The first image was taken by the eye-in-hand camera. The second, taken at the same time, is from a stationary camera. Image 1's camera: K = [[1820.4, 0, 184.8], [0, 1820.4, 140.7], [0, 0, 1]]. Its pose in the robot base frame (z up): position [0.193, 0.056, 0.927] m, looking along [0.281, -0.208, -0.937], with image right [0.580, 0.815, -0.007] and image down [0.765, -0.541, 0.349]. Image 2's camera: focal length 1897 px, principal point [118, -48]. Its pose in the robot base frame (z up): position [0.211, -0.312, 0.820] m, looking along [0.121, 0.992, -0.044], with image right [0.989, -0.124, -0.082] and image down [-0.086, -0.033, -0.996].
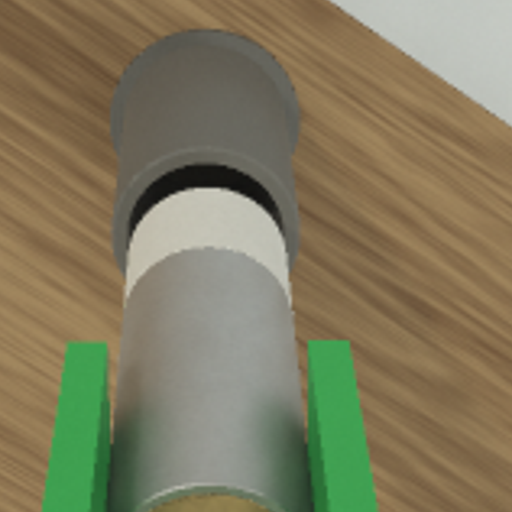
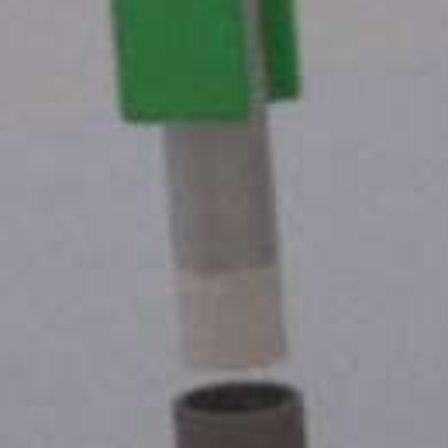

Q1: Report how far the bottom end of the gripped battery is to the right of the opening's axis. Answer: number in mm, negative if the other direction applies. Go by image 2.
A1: +0.1

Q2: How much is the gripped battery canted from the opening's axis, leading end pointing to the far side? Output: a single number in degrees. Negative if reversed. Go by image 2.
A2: 0

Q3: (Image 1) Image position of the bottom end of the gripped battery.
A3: [207, 259]

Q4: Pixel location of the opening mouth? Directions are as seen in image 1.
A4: [205, 236]

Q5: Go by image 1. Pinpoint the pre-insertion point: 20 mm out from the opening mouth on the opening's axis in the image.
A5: [206, 309]

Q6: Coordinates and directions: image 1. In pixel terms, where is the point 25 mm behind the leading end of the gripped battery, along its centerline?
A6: [208, 358]

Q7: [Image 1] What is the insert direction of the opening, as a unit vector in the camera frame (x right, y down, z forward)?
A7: [0.01, -0.35, 0.94]

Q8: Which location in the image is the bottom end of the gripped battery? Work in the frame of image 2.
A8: [234, 359]

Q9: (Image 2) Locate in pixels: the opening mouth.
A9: [237, 398]

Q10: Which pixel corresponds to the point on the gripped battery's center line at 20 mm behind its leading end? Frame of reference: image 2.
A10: [225, 244]

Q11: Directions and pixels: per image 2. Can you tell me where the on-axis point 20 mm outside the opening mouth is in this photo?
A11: [228, 283]

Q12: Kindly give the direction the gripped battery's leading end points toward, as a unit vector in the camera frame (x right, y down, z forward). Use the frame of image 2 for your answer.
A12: [0.09, 1.00, 0.04]

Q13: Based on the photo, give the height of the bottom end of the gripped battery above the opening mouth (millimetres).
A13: 6.7

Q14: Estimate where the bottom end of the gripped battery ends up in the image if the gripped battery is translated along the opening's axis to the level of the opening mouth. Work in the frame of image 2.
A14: [237, 397]

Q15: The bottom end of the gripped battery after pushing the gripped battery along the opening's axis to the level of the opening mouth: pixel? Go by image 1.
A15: [206, 236]
